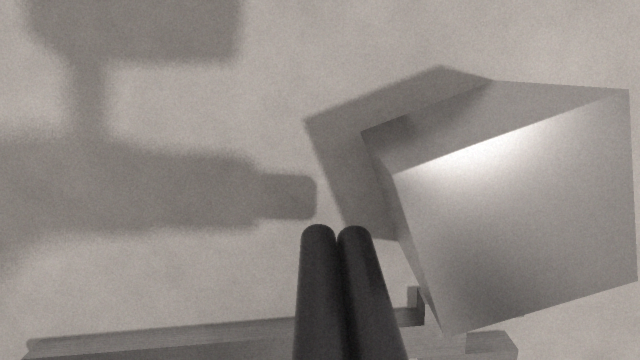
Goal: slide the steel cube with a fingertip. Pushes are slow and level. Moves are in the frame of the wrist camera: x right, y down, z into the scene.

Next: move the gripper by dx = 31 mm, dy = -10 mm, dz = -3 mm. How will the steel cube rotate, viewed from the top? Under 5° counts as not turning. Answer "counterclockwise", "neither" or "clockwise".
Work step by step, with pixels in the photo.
The push goes from (334, 251) to (428, 222).
In the photo, it goes mostly right.
The center of mass is at (473, 192). Projected to the push's height, it's at (489, 204).
The push's line passes through the center of mass.
Pushing right, through the center of mass, slides it with almost no turn.
Answer: neither
